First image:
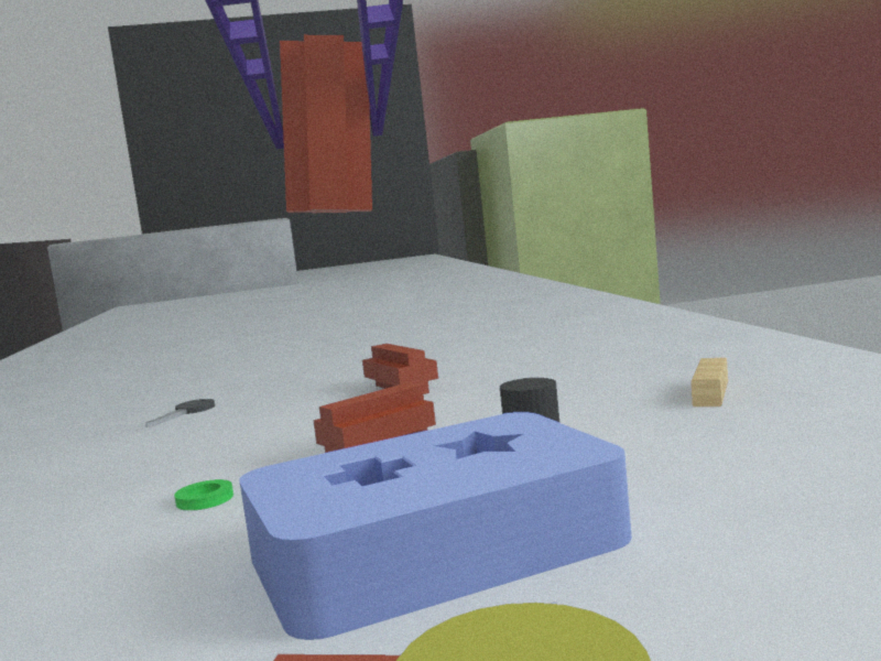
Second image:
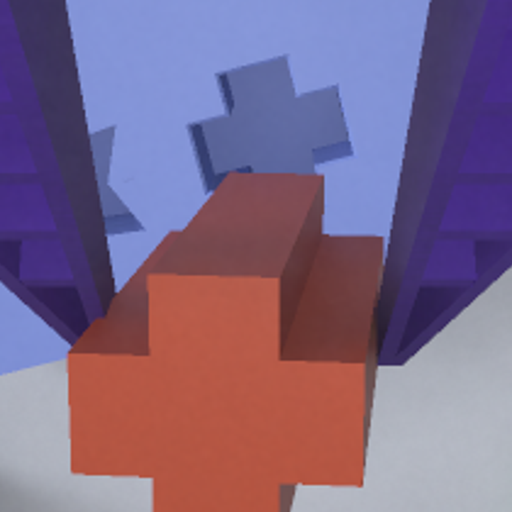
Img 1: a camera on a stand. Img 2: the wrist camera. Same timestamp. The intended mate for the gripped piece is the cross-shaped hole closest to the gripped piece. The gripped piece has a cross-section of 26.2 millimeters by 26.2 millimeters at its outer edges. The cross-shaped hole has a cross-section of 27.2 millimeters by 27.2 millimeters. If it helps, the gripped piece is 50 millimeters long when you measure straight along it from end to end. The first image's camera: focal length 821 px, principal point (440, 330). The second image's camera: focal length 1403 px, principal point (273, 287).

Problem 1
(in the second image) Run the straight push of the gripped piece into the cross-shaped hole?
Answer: No. Tilt the gripped piece's tail end 6 degrees to the right, pivoting on its tip. Turn it 15 degrees anticlockwise, as seen from its tail end. Shift the gripped piece 1.6 mm to the left and 6.6 mm toward the top of the picture. Then push it straight in.
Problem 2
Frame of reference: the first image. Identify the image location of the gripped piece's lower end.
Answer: (329, 211)
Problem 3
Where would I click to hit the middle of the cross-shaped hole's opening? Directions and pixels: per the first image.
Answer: (368, 470)
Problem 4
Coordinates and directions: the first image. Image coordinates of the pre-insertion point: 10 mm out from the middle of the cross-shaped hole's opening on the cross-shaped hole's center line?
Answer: (364, 440)
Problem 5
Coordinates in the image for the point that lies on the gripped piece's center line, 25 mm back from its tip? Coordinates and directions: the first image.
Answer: (326, 130)
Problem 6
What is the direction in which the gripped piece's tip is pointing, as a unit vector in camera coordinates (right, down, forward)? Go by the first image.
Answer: [0.02, 0.99, 0.11]
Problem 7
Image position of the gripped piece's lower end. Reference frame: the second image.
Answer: (276, 278)
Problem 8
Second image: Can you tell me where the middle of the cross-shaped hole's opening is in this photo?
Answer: (272, 141)
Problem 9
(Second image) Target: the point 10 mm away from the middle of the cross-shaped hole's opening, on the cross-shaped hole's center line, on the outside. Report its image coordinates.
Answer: (271, 148)
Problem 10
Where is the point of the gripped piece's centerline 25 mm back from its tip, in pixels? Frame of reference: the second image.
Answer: (250, 337)
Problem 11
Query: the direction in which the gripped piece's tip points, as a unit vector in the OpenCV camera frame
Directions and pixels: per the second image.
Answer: [0.11, -0.25, 0.96]
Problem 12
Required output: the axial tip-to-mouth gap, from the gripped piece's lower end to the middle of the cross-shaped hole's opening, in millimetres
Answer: 83.3 mm
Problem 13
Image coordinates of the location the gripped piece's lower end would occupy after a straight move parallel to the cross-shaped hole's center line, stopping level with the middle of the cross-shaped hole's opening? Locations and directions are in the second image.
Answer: (280, 177)
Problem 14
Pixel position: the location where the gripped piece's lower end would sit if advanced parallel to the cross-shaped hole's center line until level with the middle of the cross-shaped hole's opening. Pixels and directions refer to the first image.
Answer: (363, 464)
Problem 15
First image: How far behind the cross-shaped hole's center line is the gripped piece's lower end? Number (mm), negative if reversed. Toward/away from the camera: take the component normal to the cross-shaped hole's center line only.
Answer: 6.6
